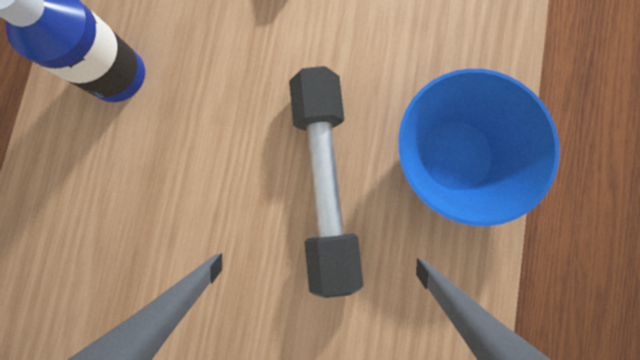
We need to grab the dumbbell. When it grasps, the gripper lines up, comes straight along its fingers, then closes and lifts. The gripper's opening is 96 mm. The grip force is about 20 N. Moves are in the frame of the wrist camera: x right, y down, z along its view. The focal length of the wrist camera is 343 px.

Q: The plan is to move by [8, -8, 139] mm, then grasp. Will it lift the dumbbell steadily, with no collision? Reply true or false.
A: false

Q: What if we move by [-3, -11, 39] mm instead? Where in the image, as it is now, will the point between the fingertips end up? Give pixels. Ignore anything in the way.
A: [314, 229]

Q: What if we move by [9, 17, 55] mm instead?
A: [333, 269]

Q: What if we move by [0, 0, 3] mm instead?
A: [319, 262]

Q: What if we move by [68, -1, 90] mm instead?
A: [409, 232]

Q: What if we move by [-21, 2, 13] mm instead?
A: [280, 260]

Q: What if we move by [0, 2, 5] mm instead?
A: [319, 265]

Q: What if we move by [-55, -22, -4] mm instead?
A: [204, 219]
